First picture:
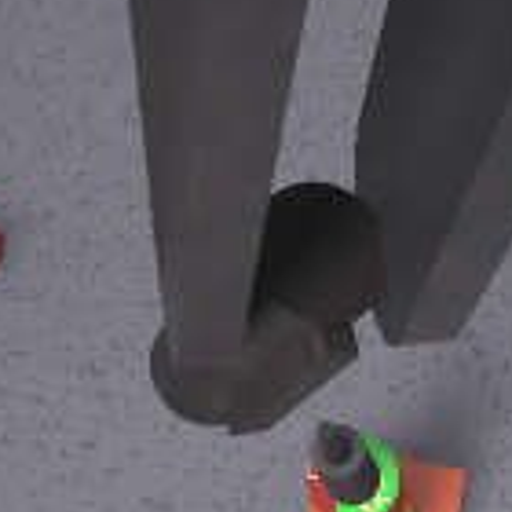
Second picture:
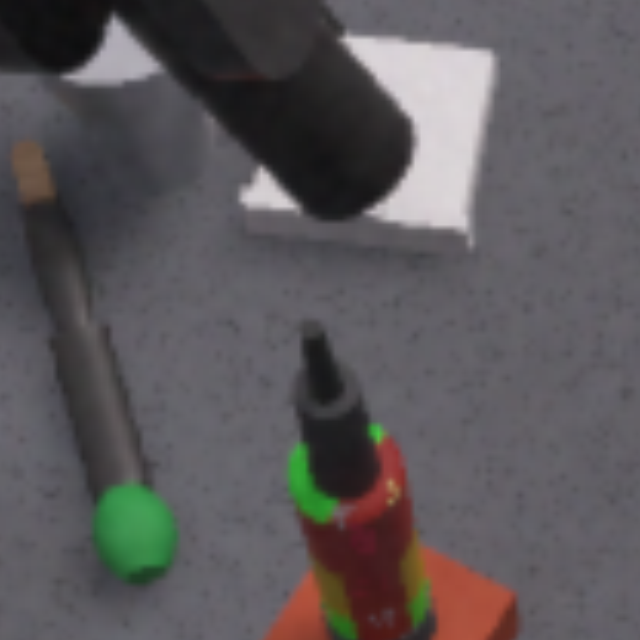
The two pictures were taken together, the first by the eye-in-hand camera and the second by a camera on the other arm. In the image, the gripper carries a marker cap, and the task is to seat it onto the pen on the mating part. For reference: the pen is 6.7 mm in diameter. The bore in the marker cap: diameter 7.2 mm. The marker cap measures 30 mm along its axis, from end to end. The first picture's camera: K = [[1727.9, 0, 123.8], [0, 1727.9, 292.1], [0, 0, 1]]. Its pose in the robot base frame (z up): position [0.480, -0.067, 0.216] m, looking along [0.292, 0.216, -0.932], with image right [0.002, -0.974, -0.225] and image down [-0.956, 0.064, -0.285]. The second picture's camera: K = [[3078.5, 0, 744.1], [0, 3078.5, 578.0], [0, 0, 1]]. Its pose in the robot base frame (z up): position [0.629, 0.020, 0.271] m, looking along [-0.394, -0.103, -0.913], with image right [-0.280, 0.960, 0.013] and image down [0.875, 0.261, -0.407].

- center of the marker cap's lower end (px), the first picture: (208, 368)
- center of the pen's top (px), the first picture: (325, 429)
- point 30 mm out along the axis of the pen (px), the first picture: (285, 356)
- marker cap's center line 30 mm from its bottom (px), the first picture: (320, 252)
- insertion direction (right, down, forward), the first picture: [0.22, 0.29, 0.93]
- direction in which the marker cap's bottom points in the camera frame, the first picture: [-0.23, 0.32, 0.92]
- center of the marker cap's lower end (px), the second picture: (356, 163)
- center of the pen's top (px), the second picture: (311, 328)
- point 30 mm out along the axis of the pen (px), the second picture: (265, 137)
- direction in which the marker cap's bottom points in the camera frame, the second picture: [0.42, 0.45, 0.79]
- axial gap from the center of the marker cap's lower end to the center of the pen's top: 29 mm
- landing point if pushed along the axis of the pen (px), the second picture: (391, 345)
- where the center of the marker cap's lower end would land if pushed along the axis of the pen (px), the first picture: (258, 436)
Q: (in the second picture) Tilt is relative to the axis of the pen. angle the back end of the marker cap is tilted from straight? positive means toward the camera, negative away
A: -11.9°
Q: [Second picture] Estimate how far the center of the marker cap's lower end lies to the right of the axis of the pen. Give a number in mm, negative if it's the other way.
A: 6
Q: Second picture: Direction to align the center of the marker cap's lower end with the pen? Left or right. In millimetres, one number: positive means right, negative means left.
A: -6
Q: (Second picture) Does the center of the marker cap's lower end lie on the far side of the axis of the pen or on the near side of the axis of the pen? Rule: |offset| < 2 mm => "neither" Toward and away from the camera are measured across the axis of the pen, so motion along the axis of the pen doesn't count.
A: near side
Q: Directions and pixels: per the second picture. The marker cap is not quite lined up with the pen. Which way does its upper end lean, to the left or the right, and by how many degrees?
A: To the left, 23.4°
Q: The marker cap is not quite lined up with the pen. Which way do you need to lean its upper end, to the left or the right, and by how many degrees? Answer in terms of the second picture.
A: To the right, 23.4°
